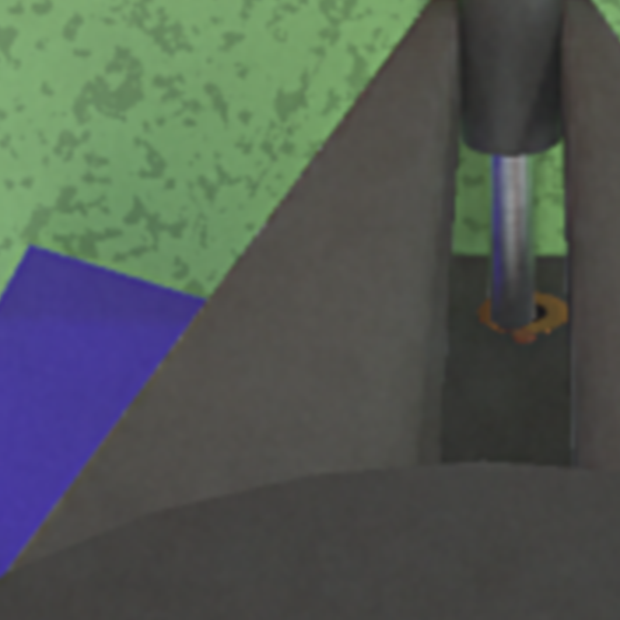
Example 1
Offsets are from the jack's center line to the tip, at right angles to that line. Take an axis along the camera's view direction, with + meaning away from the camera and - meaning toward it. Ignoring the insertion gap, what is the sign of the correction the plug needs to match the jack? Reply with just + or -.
+
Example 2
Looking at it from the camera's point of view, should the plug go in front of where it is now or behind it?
behind
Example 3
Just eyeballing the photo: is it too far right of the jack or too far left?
It's too far left.
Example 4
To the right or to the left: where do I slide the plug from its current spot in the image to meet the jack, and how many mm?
To the right, 1.1 mm
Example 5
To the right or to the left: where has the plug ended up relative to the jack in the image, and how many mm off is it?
To the left, 1.1 mm
